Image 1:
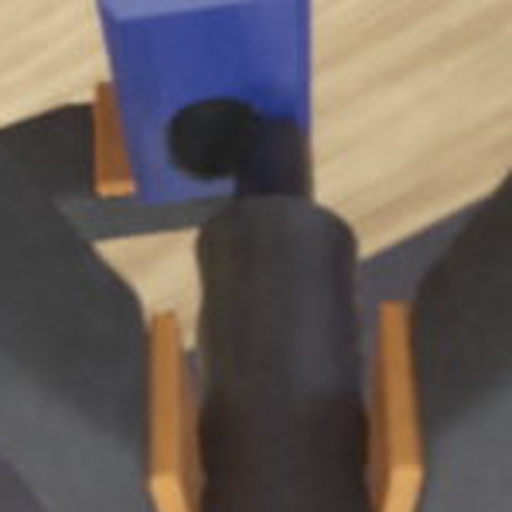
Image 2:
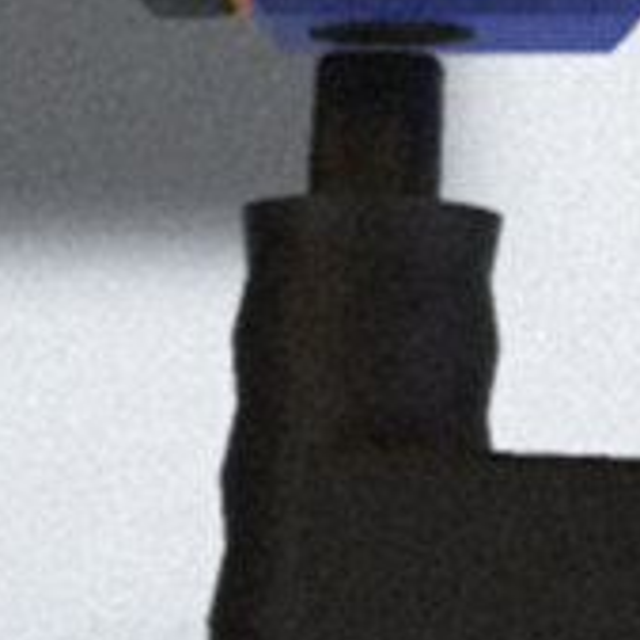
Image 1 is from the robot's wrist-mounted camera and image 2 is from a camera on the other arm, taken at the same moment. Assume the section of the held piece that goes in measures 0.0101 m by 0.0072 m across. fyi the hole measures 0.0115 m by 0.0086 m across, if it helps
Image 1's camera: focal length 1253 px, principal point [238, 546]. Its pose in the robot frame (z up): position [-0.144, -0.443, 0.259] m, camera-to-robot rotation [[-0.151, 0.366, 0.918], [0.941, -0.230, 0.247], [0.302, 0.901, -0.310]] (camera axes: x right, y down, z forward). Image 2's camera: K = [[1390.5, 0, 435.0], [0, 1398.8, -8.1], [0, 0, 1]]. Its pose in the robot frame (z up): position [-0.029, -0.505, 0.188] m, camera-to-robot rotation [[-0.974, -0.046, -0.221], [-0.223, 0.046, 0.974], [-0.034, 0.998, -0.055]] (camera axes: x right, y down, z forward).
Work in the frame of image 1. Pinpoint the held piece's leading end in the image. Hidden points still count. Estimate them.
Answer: [273, 148]

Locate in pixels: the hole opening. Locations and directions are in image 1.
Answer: [214, 141]

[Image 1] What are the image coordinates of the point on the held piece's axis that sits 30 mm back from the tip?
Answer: [283, 437]

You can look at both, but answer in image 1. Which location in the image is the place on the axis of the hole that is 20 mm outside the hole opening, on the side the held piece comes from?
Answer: [242, 322]

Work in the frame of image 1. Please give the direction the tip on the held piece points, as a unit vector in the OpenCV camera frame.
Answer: [-0.02, -0.95, 0.30]

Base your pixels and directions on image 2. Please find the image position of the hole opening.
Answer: [391, 34]

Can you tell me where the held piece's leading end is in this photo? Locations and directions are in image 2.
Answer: [380, 62]

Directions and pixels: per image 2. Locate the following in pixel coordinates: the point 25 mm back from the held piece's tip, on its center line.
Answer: [362, 408]

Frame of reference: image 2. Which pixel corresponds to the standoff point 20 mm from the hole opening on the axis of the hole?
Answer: [391, 321]

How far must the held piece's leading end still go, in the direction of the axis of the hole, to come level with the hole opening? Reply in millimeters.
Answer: 1 mm

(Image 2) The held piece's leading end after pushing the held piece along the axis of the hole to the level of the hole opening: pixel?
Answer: [380, 48]

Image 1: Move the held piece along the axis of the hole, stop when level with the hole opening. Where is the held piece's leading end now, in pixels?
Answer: [271, 139]

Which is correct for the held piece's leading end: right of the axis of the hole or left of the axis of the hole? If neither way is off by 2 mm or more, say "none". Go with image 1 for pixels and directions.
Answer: Right

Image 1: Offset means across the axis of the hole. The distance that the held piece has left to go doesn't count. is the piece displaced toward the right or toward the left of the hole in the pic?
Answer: toward the right

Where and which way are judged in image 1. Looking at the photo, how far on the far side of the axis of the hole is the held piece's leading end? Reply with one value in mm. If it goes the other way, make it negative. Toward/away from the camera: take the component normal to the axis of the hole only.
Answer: 1

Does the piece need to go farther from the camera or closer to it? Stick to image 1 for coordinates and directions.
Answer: Closer to the camera, by 1 mm.

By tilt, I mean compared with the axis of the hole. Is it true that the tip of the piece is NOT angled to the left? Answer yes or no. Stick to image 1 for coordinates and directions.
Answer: yes

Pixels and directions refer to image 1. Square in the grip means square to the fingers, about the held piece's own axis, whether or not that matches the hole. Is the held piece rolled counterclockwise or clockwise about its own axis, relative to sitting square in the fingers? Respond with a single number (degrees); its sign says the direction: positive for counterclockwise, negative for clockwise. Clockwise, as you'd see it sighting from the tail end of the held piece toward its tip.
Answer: 8

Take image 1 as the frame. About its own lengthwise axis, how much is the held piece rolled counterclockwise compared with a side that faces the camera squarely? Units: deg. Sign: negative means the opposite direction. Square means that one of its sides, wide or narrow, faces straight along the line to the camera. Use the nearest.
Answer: 8

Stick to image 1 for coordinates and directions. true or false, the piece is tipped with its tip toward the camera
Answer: true

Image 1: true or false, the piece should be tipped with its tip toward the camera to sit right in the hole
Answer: false

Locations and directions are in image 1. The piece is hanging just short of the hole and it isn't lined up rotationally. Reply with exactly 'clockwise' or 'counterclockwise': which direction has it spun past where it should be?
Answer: counterclockwise

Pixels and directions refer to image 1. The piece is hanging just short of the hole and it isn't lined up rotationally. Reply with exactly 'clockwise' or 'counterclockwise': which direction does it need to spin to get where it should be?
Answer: clockwise
